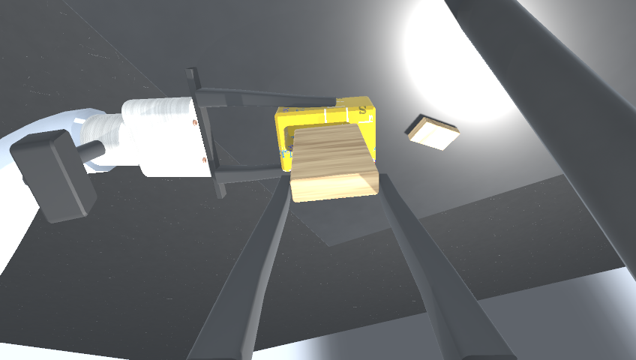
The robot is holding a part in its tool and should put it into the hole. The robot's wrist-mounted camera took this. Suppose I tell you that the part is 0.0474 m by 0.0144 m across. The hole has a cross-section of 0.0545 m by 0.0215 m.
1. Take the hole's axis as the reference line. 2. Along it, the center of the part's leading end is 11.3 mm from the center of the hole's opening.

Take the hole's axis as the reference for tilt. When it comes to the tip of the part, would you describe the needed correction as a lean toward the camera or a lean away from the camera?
Away

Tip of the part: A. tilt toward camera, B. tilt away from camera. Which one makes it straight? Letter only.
B

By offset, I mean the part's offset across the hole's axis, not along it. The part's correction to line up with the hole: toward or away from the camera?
Away

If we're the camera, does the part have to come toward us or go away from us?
away from us

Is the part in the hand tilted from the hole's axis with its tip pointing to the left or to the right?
left

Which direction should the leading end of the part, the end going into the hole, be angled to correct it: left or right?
right

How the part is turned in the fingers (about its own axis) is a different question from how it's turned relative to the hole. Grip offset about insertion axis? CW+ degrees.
-4°

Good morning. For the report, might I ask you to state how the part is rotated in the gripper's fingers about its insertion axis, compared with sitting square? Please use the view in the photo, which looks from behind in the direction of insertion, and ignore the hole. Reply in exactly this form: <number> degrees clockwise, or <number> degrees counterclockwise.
4 degrees counterclockwise
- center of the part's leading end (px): (326, 135)
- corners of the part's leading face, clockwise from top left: (294, 129), (357, 122), (358, 141), (296, 147)
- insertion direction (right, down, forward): [0.00, -0.45, 0.89]
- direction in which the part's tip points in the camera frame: [-0.04, -0.48, 0.88]
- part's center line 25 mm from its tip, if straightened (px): (327, 146)
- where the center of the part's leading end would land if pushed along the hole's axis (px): (326, 130)
